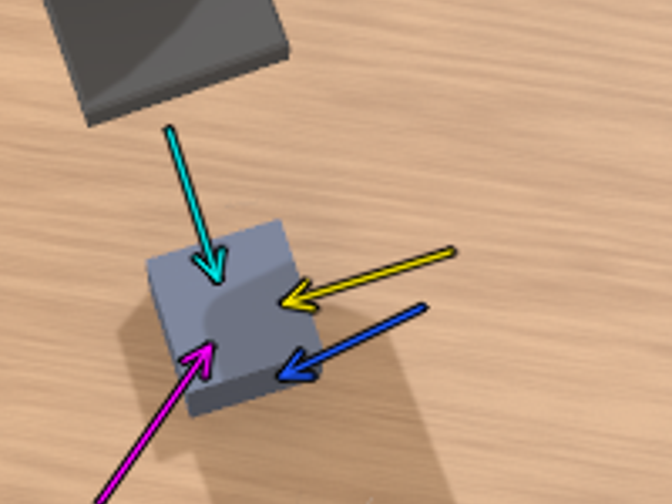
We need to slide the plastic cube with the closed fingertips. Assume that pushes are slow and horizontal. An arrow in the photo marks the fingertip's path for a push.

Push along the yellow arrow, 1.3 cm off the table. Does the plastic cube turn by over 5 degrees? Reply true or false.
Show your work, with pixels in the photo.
The push goes from (451, 251) to (284, 303).
In the photo, it goes mostly left.
The center of mass is at (234, 320).
The push's line passes through the center of mass.
Pushing left, through the center of mass, slides it with almost no turn.
Answer: false
